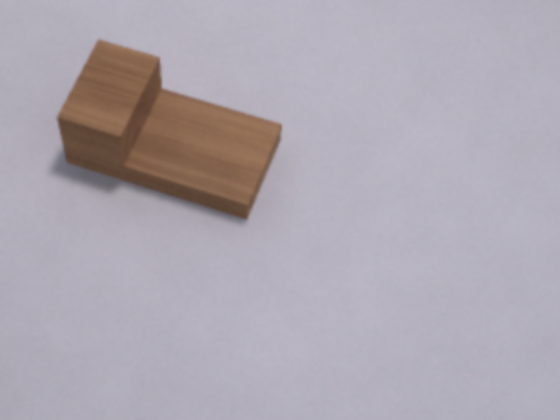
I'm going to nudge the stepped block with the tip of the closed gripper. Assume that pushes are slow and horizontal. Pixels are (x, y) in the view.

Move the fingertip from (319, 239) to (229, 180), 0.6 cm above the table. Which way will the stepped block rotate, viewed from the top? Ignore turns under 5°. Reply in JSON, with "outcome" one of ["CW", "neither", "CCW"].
{"outcome": "neither"}
